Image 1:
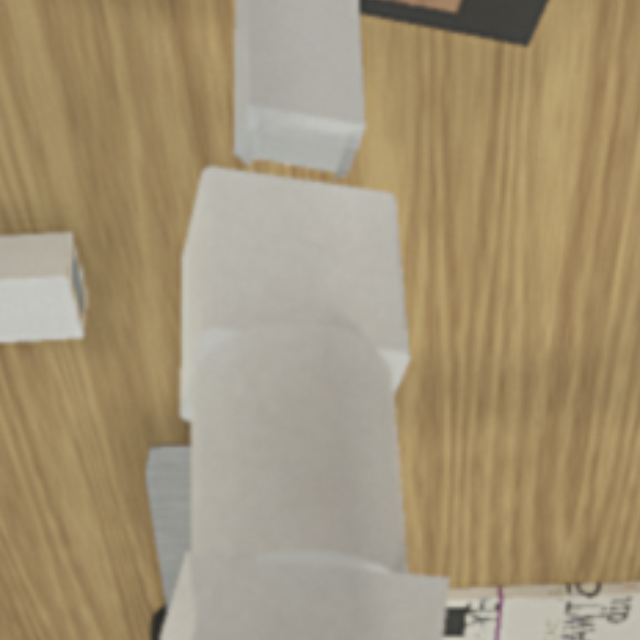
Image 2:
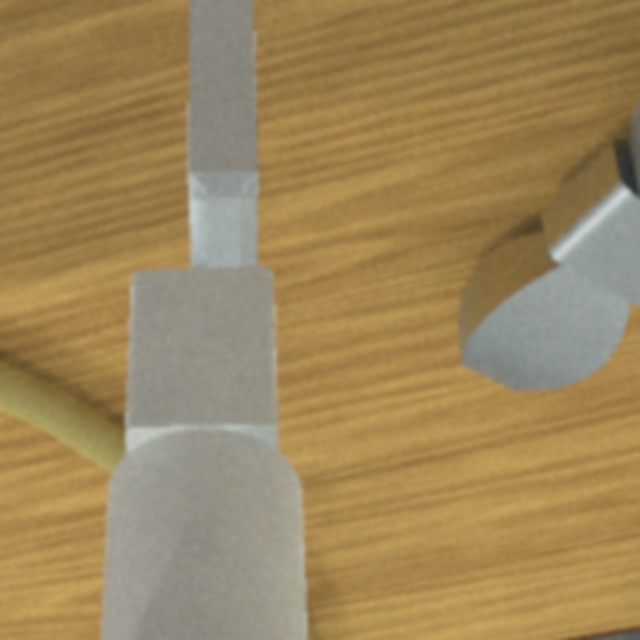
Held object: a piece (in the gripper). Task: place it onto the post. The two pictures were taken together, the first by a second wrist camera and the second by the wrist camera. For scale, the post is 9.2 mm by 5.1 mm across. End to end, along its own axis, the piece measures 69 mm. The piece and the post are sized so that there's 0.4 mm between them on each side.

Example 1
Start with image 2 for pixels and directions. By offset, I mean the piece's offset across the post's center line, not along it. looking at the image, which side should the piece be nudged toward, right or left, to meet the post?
right

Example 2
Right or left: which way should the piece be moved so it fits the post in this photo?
right

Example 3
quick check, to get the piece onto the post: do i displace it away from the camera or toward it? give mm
toward the camera, 1 mm

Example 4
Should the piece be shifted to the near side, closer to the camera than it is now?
Yes

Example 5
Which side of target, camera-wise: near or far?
Far.
